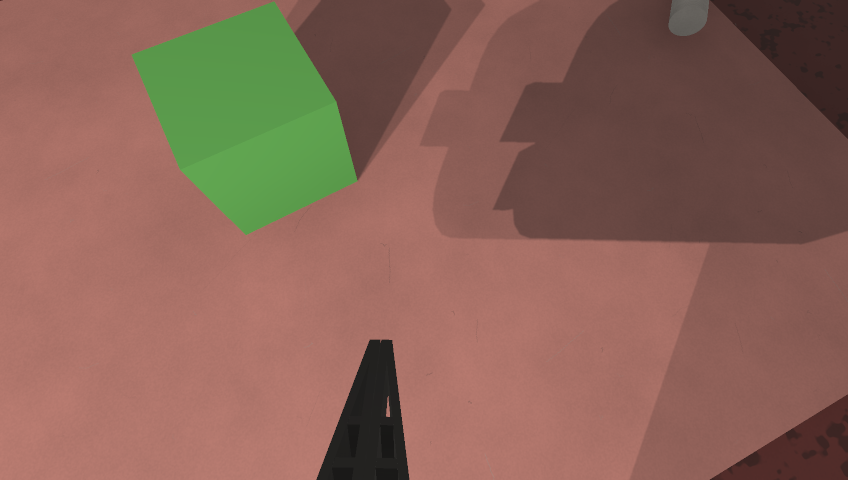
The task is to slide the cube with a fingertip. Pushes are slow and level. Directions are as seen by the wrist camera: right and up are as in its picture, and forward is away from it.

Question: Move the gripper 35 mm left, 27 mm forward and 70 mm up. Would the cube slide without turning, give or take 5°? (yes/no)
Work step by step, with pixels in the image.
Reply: The push goes from (381, 355) to (286, 123).
In the image, it goes mostly up.
The center of mass is at (259, 126). Projected to the push's height, it's at (242, 96).
The push's line passes right of the center of mass.
Pushing up, right of the center of mass, turns it counterclockwise.
Answer: no

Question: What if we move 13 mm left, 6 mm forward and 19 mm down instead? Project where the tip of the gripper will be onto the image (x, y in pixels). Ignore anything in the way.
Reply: (336, 415)

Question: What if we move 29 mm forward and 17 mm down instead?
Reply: (390, 383)

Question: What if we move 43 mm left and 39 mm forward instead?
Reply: (273, 325)

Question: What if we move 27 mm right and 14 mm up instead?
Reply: (481, 304)
